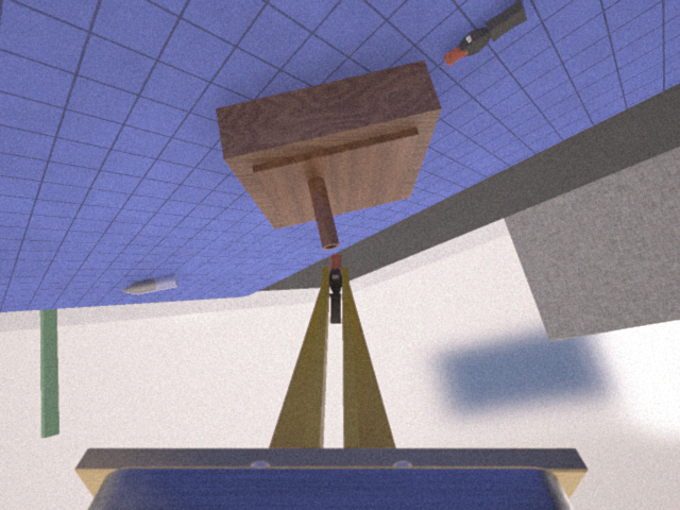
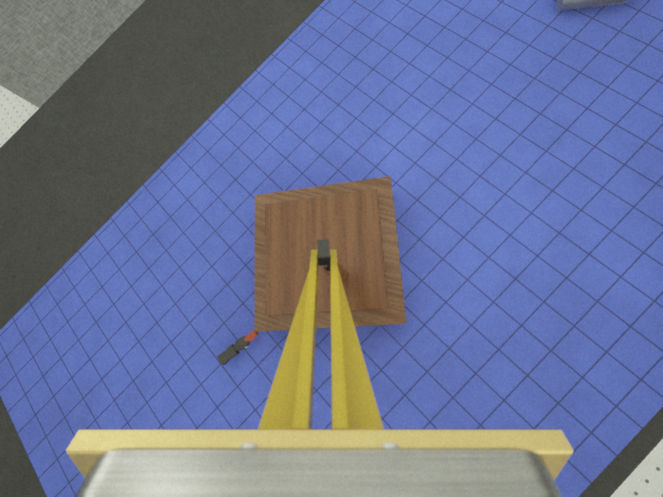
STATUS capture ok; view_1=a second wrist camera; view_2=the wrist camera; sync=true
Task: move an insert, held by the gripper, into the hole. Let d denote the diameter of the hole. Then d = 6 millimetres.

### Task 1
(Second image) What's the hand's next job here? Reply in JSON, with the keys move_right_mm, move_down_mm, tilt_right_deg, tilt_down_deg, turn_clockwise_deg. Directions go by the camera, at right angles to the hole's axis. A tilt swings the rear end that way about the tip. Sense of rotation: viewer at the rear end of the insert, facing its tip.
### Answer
{"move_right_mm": 1.5, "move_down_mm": 1.1, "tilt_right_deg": -13, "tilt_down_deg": 0, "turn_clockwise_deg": 0}
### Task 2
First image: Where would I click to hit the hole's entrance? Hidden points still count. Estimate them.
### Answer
[331, 247]
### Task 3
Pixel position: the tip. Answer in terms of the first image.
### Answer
[336, 255]
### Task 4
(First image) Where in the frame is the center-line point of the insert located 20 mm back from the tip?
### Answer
[335, 294]
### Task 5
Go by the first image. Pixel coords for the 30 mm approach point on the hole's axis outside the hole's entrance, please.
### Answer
[344, 304]
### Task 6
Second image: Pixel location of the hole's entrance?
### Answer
[328, 265]
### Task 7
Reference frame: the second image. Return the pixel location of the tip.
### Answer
[324, 262]
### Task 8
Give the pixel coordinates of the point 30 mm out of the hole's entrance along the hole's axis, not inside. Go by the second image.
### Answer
[314, 254]
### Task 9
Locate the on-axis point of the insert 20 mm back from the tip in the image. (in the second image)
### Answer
[323, 254]
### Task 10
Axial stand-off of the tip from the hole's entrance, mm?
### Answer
4 mm
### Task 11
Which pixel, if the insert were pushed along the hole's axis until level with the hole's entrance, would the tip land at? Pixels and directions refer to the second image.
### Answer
[326, 263]
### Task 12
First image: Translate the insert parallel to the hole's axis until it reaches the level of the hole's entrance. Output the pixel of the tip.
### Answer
[334, 247]
